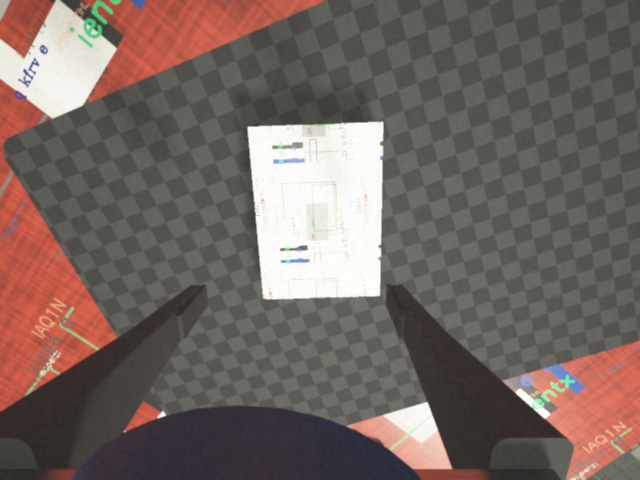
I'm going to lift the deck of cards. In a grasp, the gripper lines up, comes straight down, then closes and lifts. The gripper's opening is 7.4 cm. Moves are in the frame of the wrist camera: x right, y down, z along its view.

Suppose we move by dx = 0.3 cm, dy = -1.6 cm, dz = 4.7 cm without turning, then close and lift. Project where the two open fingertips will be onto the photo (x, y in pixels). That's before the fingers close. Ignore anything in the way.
[242, 251] and [374, 251]

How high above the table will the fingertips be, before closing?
0.9 cm

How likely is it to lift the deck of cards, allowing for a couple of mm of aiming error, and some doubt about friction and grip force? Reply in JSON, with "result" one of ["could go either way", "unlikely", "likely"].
{"result": "could go either way"}
